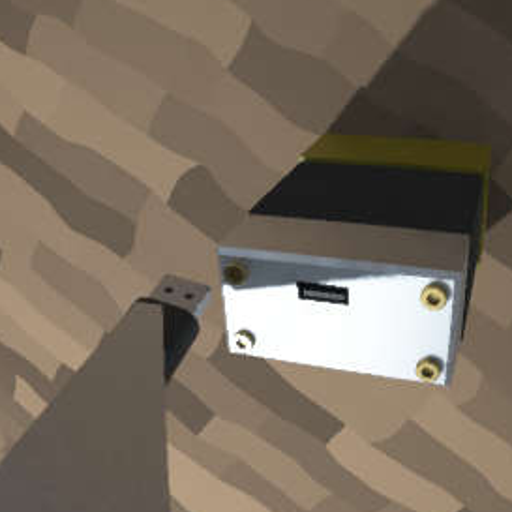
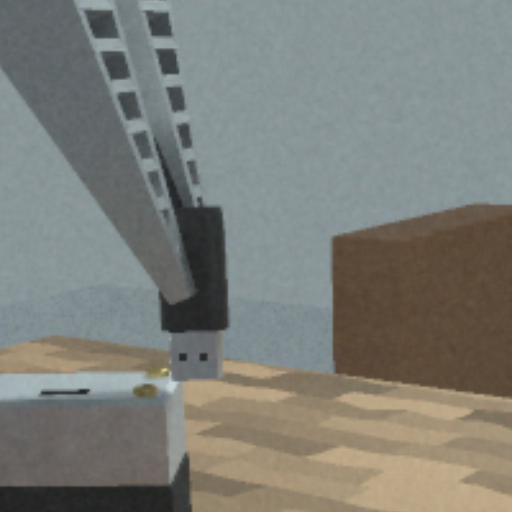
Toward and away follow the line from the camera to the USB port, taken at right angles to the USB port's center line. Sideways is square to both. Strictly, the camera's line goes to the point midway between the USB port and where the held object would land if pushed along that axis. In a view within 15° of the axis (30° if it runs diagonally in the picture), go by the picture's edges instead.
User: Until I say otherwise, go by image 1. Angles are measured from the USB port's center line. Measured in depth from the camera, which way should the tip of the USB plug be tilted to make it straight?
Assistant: Away from the camera
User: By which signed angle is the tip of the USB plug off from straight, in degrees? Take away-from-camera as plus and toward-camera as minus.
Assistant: -6°
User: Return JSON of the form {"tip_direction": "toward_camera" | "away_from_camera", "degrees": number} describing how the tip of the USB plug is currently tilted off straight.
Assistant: {"tip_direction": "toward_camera", "degrees": 6}
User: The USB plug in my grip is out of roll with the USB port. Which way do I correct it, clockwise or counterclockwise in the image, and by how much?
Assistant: Counterclockwise, by 13°.
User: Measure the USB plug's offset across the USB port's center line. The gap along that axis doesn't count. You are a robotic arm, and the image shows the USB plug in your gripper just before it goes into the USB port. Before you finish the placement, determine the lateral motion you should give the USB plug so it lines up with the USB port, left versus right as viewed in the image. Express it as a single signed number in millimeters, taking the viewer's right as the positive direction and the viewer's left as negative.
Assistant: +25 mm
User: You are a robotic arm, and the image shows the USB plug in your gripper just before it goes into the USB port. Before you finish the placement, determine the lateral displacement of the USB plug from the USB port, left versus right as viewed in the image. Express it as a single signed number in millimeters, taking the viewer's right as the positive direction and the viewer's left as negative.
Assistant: -25 mm
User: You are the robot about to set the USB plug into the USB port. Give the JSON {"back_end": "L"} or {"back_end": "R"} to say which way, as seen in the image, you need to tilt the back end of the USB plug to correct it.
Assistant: {"back_end": "L"}
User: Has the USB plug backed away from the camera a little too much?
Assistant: Yes
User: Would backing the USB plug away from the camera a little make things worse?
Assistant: Yes
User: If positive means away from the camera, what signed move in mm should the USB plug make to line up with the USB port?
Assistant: -21 mm
